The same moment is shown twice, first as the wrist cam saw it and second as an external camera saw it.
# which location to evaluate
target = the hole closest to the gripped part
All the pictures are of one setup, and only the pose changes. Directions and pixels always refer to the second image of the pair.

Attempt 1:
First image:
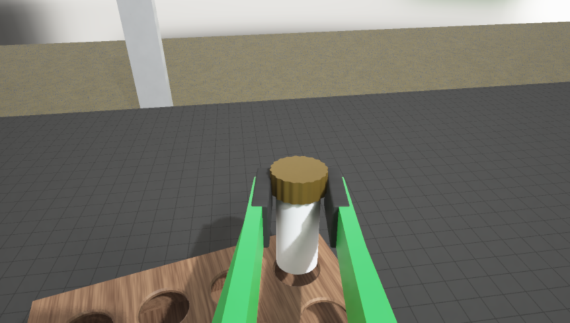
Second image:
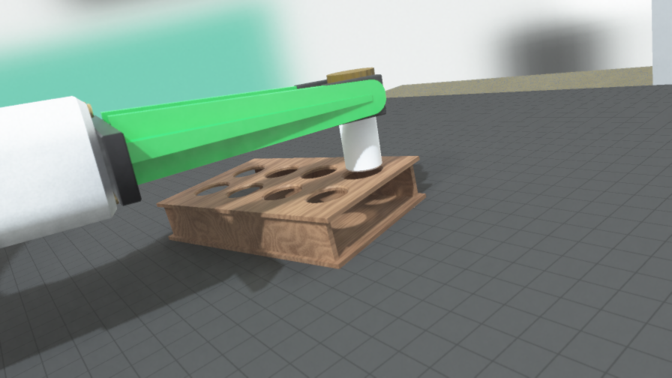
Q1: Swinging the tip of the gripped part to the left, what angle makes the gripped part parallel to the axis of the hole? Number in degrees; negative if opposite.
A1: -3.5
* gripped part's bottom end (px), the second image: (364, 166)
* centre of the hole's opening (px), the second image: (362, 172)
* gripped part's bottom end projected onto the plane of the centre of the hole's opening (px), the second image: (365, 170)

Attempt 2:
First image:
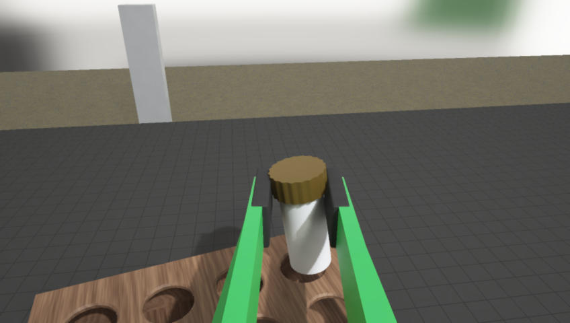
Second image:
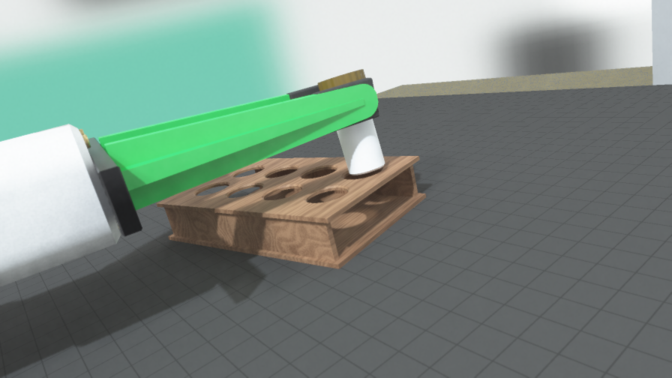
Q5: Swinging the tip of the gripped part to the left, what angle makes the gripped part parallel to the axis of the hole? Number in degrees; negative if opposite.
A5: 4.3
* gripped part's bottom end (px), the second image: (367, 169)
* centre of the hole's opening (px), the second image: (362, 172)
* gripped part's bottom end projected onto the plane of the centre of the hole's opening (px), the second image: (368, 172)

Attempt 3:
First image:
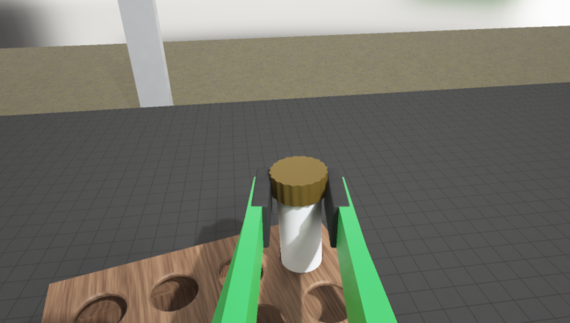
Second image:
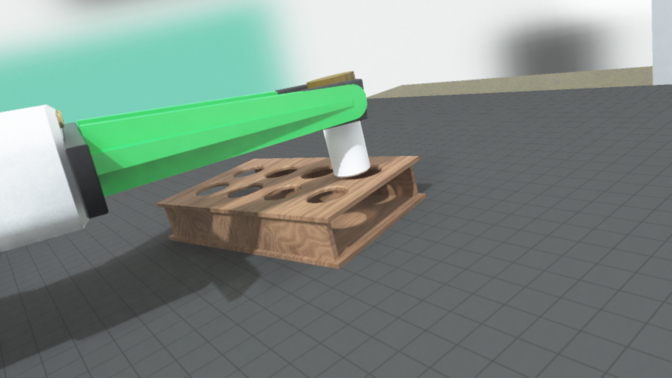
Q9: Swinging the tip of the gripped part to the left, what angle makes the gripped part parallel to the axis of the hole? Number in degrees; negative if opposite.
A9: 0.9
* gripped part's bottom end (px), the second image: (352, 171)
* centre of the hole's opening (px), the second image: (362, 172)
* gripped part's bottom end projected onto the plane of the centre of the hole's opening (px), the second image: (353, 175)
